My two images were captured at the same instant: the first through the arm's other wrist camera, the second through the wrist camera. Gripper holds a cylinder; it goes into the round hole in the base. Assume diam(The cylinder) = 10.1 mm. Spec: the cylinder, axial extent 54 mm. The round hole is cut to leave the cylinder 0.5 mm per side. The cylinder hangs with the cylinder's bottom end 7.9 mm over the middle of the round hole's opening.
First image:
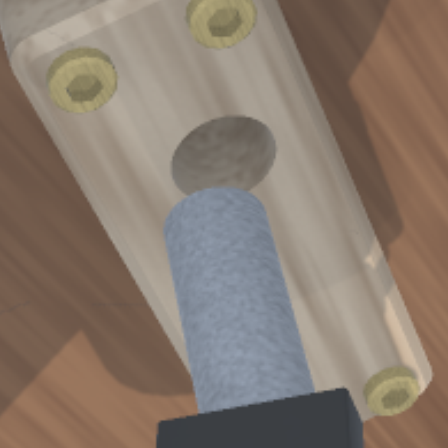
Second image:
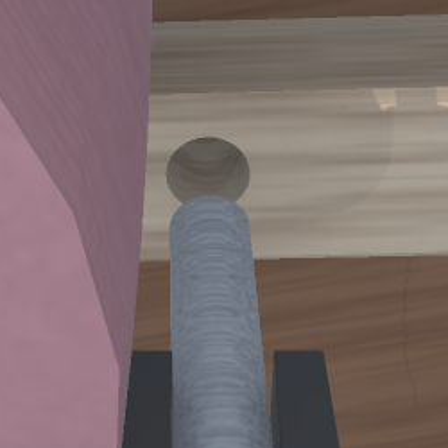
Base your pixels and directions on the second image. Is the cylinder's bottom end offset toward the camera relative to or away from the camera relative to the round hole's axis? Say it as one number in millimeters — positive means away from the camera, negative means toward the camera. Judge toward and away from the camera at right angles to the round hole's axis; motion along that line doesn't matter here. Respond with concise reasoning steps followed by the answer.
The second image: tip at (209, 228), round hole at (207, 174)
The first image: tip at (215, 224), round hole at (224, 159)
Let g be the gap along the axis, d the offset away from the second image's camera, and s the offset to the right in the second image
s ≈ -0.1 mm
In the second image it looks 6.7 mm out along the axis: 0.49 g + 0.87 d = 6.7
In the first image it looks 5.4 mm out along the axis: 0.68 g + 0.04 d + 0.73 s = 5.4
Solving: g = 7.9 mm, d = 3.3 mm
Answer: +3.3

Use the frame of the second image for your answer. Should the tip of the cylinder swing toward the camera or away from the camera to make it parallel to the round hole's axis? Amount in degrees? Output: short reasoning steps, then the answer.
Tip at (209, 228)
30 mm back along its center line: (220, 409)
If it were straight, that would be at (216, 384)
The difference has a component of 26.3 px away from the camera
At about 7.78 px/mm, that's 26.3 / 7.78 = 3.4 mm
Its rear end leans asin(3.4 / 30) = 7° that way, so its tip points toward the camera
Answer: Away, 7°
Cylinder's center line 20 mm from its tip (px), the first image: (254, 390)
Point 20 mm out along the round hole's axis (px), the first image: (284, 299)
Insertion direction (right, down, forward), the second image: [0.02, -0.38, 0.92]
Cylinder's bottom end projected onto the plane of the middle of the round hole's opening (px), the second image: (208, 196)
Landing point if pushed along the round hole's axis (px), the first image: (194, 173)
